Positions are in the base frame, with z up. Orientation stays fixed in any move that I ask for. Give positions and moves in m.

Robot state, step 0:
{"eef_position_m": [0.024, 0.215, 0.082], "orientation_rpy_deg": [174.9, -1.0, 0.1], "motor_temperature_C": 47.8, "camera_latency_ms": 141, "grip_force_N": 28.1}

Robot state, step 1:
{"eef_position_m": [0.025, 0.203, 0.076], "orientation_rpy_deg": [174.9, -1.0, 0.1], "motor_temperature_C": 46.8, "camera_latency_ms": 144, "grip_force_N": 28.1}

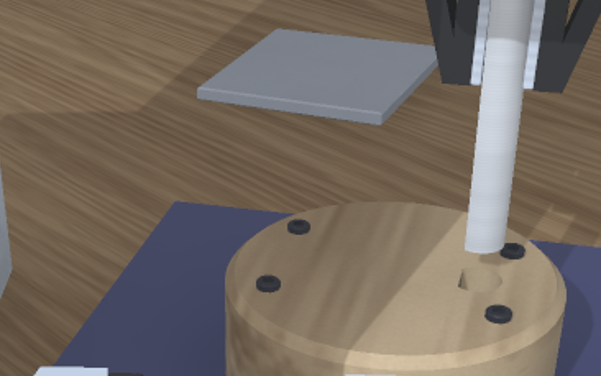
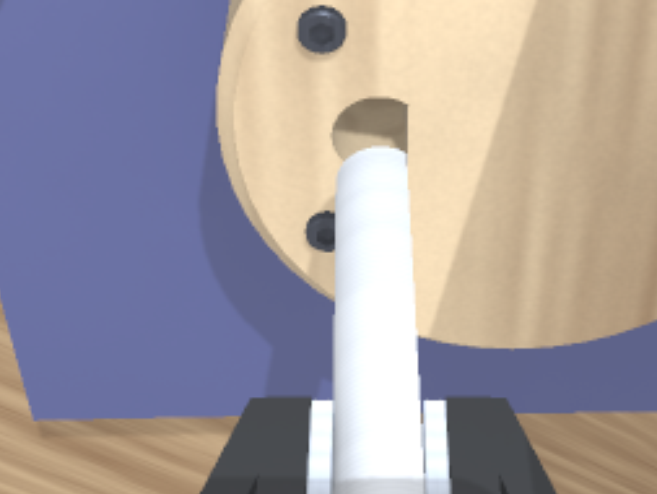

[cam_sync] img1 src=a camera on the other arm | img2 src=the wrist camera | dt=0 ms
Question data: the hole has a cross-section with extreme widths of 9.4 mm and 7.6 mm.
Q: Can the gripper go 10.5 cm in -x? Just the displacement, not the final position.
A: [-0.105, 0.000, 0.000]

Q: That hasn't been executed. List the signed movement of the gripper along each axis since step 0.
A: [0.001, -0.012, -0.006]

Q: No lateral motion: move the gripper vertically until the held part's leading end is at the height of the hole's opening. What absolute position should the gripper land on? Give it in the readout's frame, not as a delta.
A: [0.025, 0.203, 0.068]
